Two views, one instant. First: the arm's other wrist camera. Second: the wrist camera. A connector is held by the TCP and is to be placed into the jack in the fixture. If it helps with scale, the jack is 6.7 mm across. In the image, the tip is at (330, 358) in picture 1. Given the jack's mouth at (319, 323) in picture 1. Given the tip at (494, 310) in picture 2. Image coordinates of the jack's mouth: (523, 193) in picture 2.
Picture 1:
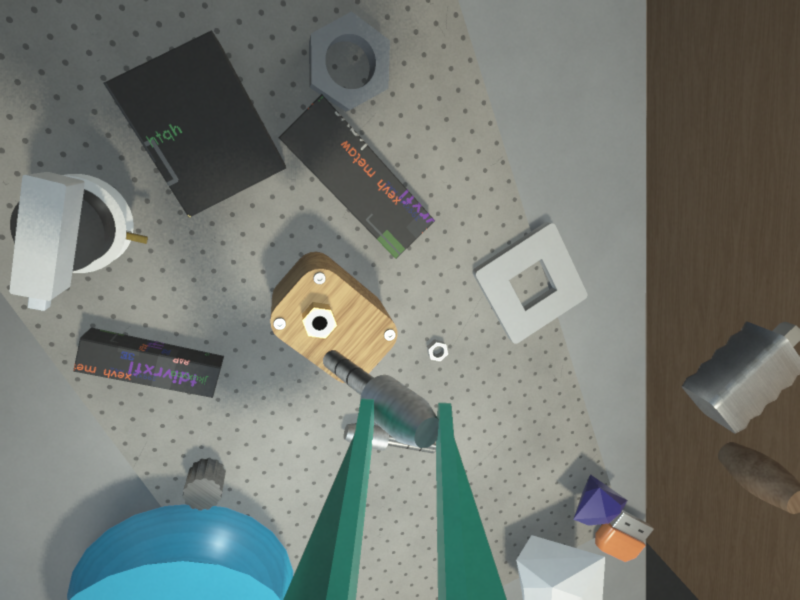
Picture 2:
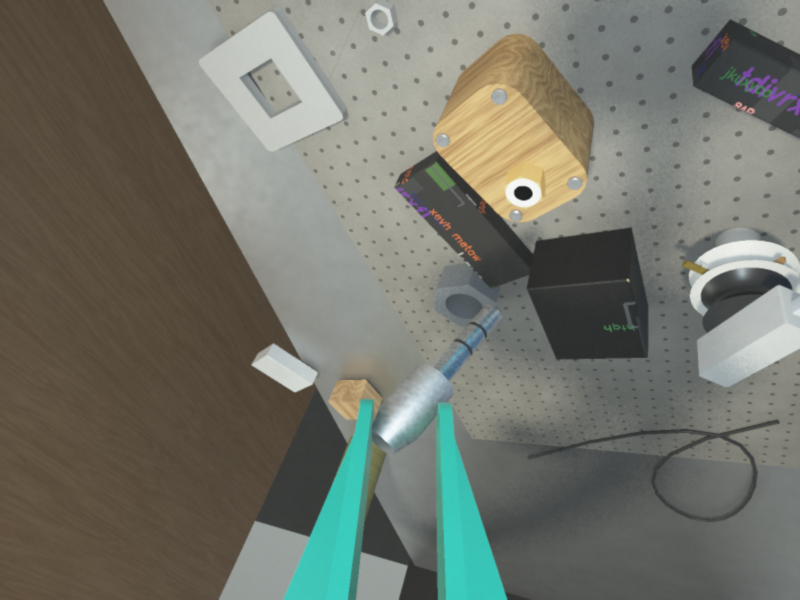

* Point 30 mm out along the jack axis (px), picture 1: (325, 351)
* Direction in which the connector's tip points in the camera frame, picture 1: [-0.56, -0.25, 0.79]
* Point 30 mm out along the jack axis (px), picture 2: (508, 253)
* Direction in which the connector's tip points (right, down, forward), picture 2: [0.62, -0.61, 0.49]
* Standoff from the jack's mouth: 49 mm
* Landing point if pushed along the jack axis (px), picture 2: (520, 205)
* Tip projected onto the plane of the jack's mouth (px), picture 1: (319, 310)

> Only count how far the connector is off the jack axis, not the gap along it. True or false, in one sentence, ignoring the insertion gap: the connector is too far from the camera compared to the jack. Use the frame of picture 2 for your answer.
True, it is too far from the camera.

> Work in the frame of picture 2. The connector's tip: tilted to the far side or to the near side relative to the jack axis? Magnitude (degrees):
0°

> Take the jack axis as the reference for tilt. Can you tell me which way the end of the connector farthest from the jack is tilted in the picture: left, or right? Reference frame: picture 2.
Left

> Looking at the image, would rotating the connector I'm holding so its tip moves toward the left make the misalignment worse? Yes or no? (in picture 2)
No

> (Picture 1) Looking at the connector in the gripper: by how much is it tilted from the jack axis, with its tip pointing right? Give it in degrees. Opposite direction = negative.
-21
